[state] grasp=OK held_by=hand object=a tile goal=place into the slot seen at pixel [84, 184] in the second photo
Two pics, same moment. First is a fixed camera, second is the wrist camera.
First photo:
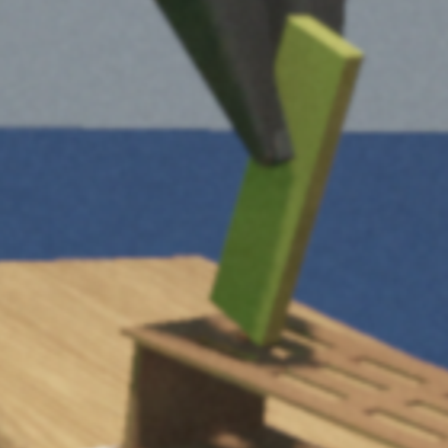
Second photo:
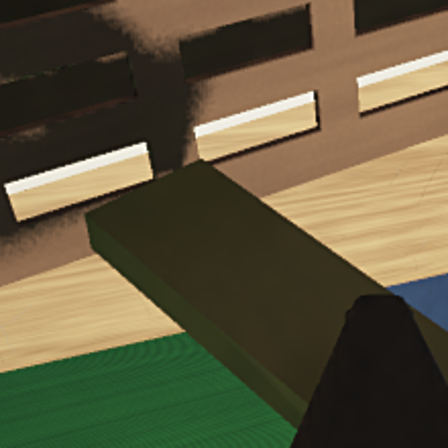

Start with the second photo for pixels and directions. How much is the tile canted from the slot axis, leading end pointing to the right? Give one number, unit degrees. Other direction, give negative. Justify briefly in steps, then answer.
Leading end at x=146, y=201
30 mm back along its center line: x=280, y=306
If it were straight, that would be at x=221, y=321
The difference has a component of 60.4 px to the right
At about 7.95 px/mm, that's 60.4 / 7.95 = 7.6 mm
Its back end leans asin(7.6 / 30) = 15° that way, so its leading end points to the left
Final answer: -15

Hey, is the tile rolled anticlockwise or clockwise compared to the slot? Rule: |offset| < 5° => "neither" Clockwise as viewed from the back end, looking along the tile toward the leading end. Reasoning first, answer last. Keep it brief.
Across its leading end, its midline runs from x=86, y=230 to x=202, y=174
Matched to the slot, that would run from x=87, y=233 to x=201, y=171
So it's rolled about 3° clockwise
Final answer: neither

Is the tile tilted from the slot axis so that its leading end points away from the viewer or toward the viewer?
toward

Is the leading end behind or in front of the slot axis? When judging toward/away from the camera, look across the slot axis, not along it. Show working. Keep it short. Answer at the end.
The second photo: leading end at x=146, y=201, slot at x=84, y=184
The first photo: leading end at x=242, y=321, slot at x=220, y=348
Let g be the gap along the axis, d the offset away from the second photo's camera, and s the offset to the right in the second photo
s ≈ 6.7 mm
In the second photo it looks 6.2 mm out along the axis: 0.54 g + 0.84 d - 0.04 s = 6.2
In the first photo it looks 7.0 mm out along the axis: 0.96 g - 0.23 d - 0.13 s = 7.0
Solving: g = 8.7 mm, d = 2.1 mm
Final answer: behind

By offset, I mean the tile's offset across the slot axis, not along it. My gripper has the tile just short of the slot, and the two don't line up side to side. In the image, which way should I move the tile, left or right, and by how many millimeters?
Left, 6.7 mm

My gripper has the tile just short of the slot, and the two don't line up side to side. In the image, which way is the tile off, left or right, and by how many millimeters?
Right, 6.7 mm

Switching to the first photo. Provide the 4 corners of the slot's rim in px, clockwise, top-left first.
x=178, y=337, x=199, y=334, x=262, y=359, x=241, y=362

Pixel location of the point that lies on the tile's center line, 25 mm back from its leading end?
x=269, y=232

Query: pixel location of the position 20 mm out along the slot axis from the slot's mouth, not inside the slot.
x=228, y=267

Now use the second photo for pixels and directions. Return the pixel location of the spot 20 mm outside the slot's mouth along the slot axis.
x=122, y=256

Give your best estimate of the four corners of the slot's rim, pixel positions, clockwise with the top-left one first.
x=5, y=185, x=147, y=142, x=156, y=183, x=19, y=227

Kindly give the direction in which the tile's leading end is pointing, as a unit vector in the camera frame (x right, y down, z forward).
[-0.71, -0.47, 0.53]

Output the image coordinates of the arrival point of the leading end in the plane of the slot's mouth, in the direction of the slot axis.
x=129, y=173

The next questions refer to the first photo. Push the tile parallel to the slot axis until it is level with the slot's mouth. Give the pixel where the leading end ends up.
x=239, y=356

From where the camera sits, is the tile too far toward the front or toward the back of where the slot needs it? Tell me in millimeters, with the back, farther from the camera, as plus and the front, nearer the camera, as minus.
-5.0 mm
